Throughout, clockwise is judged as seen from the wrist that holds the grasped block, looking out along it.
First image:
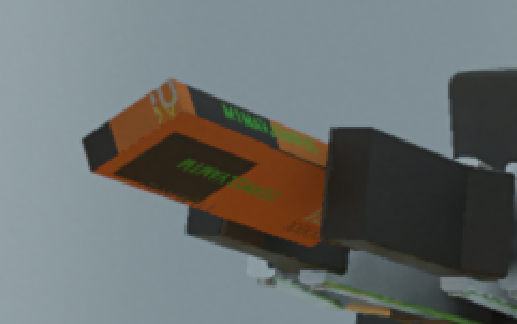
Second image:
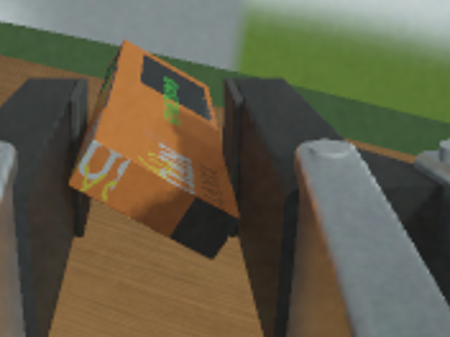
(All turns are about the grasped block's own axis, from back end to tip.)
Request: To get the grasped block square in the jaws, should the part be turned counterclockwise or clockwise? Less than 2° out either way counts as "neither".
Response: Counterclockwise
